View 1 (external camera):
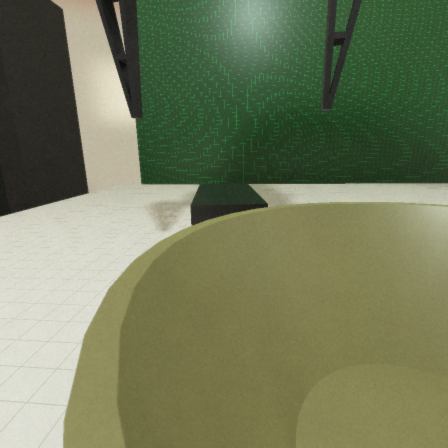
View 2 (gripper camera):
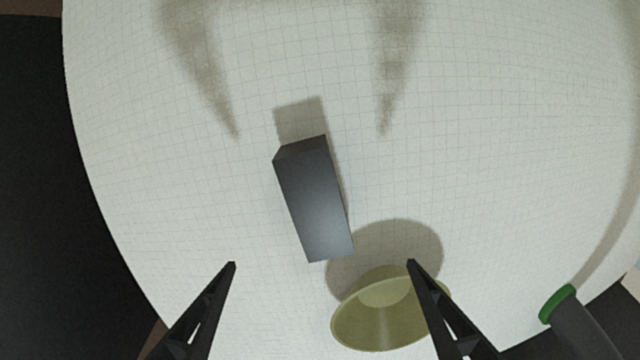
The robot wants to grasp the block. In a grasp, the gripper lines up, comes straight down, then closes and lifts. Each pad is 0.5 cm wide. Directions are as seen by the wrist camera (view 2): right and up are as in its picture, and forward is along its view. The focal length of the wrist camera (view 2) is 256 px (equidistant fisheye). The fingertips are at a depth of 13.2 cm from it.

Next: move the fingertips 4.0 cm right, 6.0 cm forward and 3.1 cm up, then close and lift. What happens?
A finger hits the block on the way in.

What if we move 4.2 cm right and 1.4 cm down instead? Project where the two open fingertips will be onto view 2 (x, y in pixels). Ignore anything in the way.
(311, 290) and (466, 276)

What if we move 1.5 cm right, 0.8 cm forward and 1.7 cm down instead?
(266, 289) and (423, 282)

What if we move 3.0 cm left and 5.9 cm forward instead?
(223, 239) and (344, 240)
